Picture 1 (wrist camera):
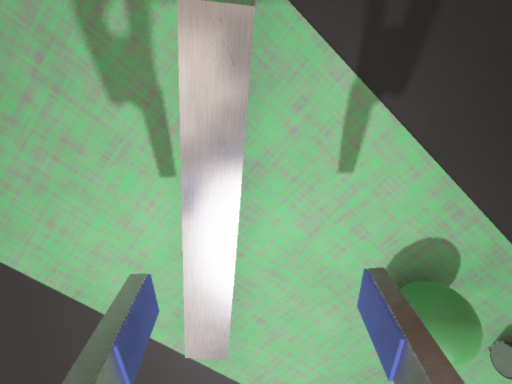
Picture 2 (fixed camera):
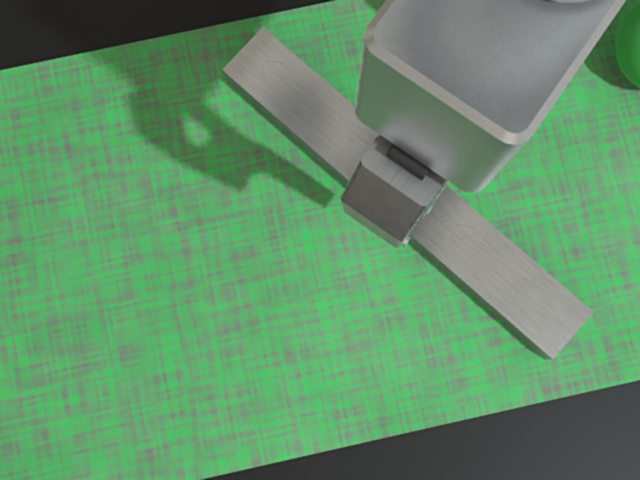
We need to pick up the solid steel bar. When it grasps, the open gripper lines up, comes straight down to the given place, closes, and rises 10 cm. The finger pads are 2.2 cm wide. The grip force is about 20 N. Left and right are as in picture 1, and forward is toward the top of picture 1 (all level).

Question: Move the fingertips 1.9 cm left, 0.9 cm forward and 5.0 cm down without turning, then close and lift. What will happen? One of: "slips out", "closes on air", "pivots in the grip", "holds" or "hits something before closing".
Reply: holds

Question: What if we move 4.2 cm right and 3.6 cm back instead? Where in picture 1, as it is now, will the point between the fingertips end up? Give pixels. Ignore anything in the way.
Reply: (342, 344)

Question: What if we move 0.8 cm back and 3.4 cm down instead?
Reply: (256, 256)

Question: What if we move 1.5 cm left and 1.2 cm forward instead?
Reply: (223, 269)

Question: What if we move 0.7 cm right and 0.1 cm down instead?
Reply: (272, 288)
